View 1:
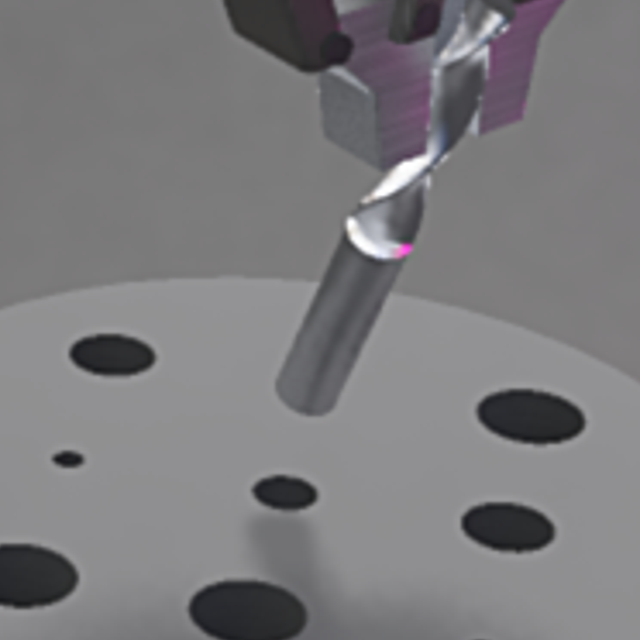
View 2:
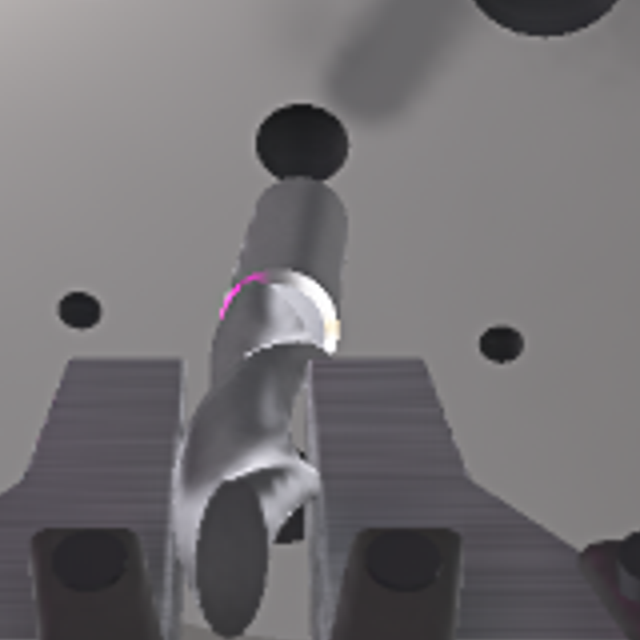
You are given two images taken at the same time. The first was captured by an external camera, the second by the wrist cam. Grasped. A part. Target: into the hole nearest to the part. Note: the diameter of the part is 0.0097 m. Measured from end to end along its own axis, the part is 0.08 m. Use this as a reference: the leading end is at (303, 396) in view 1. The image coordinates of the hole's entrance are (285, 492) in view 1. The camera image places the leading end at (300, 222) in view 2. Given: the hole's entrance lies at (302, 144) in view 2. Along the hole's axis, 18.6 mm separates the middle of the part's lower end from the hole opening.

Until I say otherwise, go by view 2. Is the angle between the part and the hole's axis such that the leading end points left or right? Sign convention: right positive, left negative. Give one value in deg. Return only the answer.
2
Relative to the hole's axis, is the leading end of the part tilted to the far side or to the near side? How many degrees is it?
Far side, 20°
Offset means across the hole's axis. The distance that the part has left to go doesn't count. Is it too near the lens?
Yes
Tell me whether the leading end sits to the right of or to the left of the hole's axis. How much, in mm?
Right, 0.3 mm
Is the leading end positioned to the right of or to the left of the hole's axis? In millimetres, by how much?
Right, 0.3 mm
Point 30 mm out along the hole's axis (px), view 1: (303, 323)
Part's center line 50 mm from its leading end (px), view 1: (416, 156)
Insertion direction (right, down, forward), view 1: [-0.01, 0.83, 0.56]
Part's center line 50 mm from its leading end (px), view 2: (266, 390)
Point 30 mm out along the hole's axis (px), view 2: (290, 312)
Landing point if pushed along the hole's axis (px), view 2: (306, 126)
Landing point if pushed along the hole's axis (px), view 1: (292, 500)
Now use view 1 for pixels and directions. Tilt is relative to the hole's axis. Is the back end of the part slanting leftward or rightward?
It slants rightward.
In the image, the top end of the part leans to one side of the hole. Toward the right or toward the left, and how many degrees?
Toward the right, 14°
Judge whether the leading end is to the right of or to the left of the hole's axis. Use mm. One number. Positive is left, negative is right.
-1.3
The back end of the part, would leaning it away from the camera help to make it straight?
Yes
